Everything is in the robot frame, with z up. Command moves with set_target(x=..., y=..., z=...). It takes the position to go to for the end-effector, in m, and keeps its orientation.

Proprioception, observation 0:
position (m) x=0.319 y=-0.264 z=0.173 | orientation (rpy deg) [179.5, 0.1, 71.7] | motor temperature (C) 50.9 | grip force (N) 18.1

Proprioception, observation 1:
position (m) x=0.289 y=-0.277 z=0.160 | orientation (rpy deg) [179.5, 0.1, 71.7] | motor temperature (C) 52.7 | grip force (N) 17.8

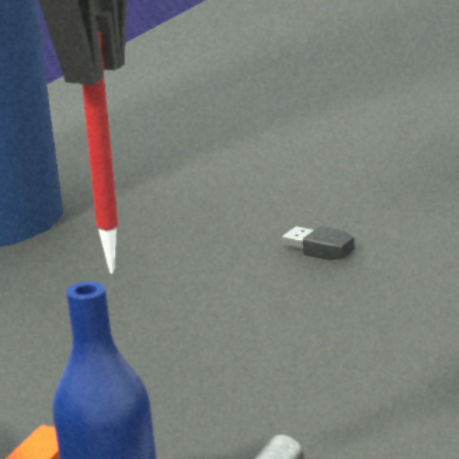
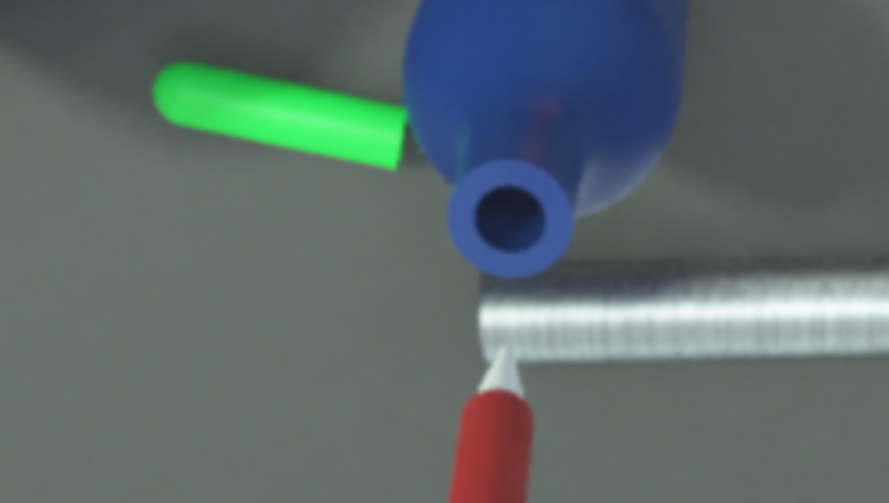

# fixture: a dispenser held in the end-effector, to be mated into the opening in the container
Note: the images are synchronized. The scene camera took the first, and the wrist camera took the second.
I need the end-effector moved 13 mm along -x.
set_target(x=0.276, y=-0.277, z=0.160)
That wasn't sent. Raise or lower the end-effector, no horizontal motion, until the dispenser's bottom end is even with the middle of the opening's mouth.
set_target(x=0.289, y=-0.277, z=0.152)
